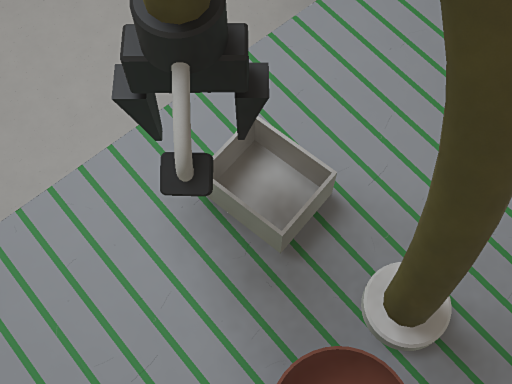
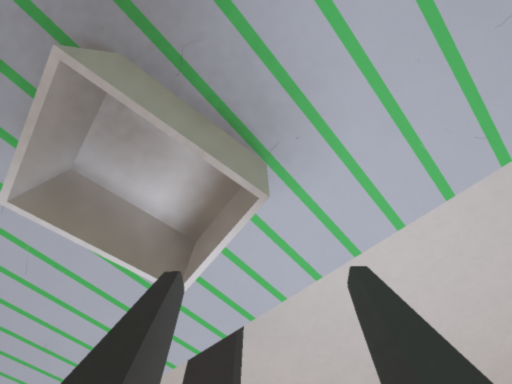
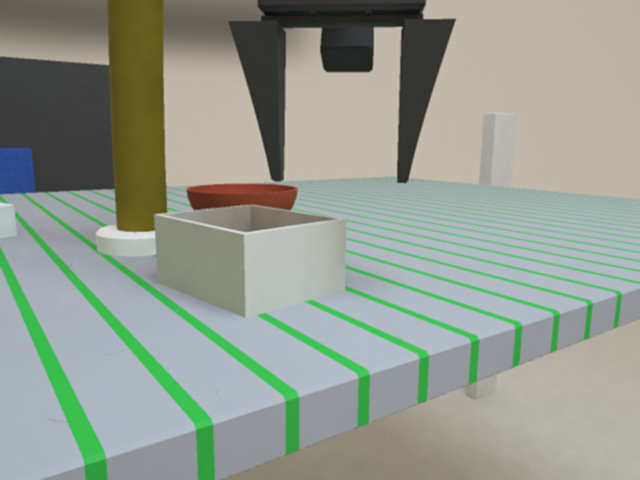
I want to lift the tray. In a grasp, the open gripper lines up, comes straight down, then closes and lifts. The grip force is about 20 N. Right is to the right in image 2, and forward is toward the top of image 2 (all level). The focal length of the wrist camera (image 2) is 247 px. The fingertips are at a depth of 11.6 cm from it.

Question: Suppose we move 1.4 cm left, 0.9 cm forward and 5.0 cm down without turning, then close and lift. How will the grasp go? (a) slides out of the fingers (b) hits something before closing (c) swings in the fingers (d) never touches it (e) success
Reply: e
